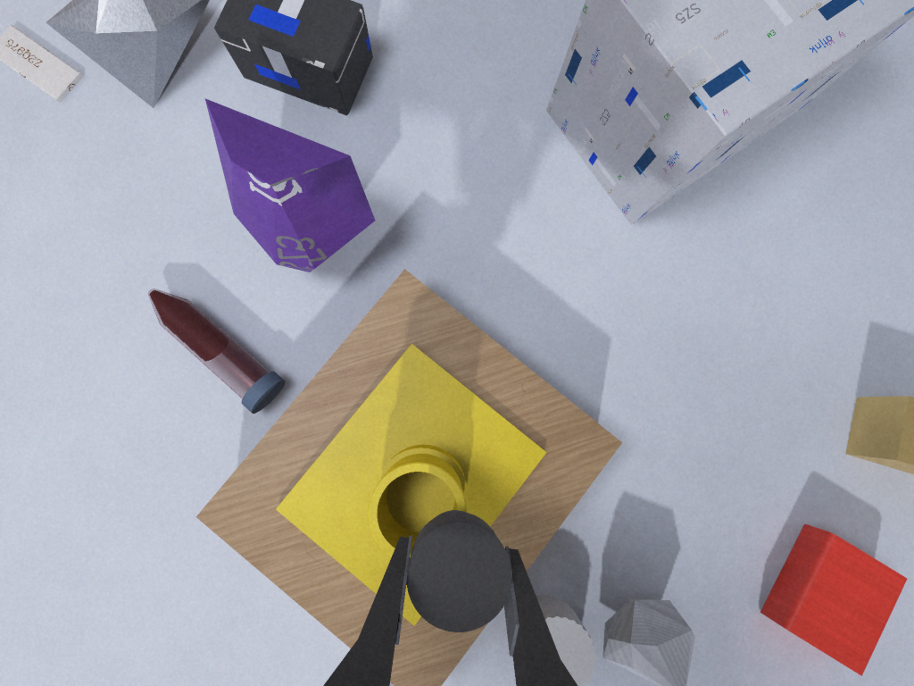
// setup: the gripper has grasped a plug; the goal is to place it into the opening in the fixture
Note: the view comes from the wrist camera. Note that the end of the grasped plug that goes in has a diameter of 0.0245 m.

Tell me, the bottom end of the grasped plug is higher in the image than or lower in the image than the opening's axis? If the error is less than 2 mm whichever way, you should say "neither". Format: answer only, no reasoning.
Lower

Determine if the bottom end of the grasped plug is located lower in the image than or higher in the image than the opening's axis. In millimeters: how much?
Lower, 7 mm

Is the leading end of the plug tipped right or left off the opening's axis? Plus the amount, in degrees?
Left, 1°

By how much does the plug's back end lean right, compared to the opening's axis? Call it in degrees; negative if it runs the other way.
1

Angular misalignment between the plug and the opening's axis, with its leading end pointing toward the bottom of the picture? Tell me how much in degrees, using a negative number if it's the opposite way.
-2

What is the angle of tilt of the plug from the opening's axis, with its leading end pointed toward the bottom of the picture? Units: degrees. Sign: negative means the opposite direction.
-2
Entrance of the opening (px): (417, 512)
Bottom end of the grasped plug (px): (454, 541)
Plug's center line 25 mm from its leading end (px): (458, 570)
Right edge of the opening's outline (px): (457, 512)
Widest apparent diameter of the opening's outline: 83 px
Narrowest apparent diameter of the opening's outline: 80 px
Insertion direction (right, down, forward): [-0.03, 0.12, 0.99]
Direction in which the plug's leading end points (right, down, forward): [-0.05, 0.09, 1.00]

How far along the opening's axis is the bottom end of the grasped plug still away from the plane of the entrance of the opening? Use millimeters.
Can't tell exactly from nearly end-on: roughly 0 to 15 mm. A look from the side would settle it.
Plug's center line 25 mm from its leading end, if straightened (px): (456, 567)
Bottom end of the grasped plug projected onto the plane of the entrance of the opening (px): (453, 535)
